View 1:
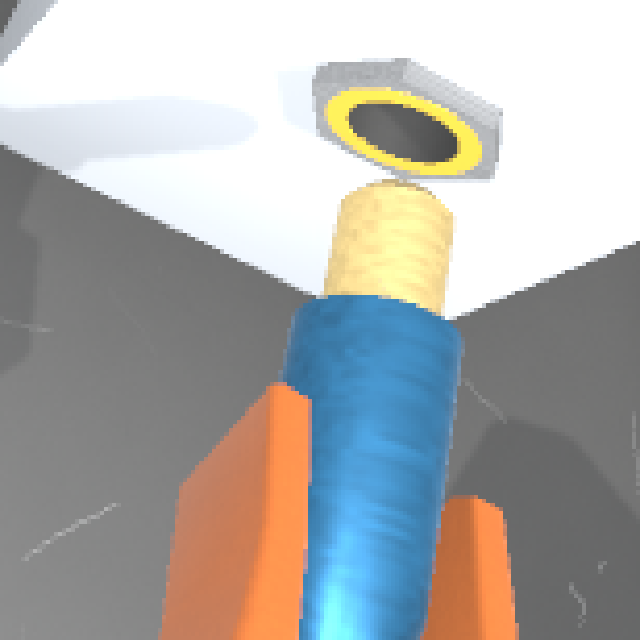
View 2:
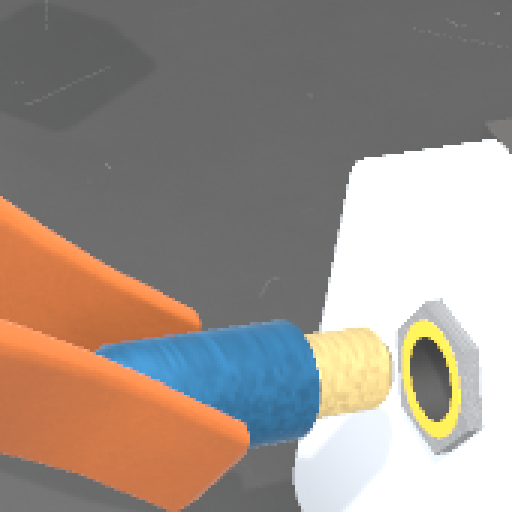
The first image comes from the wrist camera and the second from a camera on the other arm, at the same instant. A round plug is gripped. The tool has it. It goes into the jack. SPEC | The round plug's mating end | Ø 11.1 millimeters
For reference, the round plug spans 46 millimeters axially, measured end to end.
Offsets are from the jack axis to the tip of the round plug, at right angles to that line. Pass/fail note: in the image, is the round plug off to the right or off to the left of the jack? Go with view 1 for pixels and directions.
Off to the right
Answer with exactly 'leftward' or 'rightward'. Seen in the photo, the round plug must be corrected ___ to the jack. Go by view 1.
leftward
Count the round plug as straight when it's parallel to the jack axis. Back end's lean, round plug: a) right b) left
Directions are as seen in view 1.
a
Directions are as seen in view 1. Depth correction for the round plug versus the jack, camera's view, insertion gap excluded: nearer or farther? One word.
farther
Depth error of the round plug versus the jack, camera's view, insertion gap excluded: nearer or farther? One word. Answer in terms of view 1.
nearer
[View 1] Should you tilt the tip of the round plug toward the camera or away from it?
toward
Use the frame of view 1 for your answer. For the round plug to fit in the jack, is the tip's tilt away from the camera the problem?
Yes
